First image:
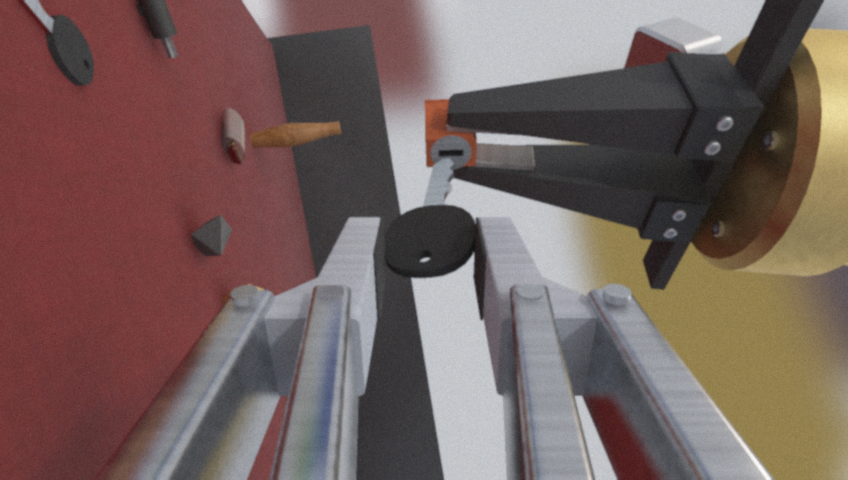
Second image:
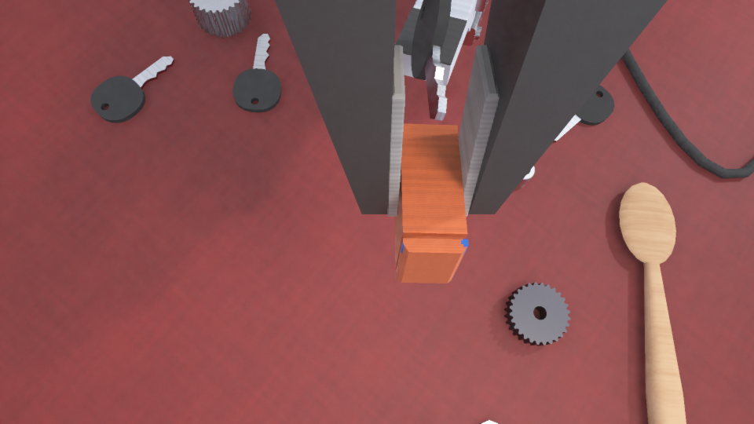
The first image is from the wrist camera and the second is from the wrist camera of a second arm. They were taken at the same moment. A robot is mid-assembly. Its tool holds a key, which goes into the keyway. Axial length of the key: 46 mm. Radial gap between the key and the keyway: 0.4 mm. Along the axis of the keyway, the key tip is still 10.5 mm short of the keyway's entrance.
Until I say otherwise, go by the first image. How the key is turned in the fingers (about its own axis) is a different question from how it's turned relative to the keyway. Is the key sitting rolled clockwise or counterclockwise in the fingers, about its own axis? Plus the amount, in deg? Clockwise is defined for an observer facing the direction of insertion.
Counterclockwise, 12°
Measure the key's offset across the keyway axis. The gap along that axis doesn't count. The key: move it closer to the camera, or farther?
Farther
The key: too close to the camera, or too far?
Too close
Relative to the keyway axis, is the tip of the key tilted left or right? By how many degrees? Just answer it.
Right, 10°
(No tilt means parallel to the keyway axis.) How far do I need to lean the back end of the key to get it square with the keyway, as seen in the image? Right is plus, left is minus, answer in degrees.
10°
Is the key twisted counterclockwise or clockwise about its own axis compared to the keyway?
Counterclockwise
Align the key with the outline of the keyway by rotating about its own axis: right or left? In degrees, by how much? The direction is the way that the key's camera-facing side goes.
Right, 11°
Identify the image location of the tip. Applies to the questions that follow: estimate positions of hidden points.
(446, 161)
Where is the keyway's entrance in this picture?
(450, 153)
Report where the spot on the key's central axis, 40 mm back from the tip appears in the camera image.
(425, 255)
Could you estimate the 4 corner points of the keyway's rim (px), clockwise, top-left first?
(438, 150), (463, 149), (463, 156), (438, 156)
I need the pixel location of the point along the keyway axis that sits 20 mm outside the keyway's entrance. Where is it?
(453, 191)
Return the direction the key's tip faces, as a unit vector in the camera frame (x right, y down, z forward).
[0.16, -0.70, 0.70]
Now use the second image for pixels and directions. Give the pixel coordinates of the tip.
(440, 116)
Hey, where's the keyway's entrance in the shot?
(423, 149)
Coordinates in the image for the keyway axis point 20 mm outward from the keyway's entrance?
(419, 77)
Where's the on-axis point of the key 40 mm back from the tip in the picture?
(428, 18)
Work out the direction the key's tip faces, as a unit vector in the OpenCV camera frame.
[0.00, 0.78, -0.62]
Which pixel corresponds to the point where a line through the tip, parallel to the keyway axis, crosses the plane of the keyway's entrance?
(443, 155)
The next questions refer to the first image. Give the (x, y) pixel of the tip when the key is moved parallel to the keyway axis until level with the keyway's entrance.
(445, 141)
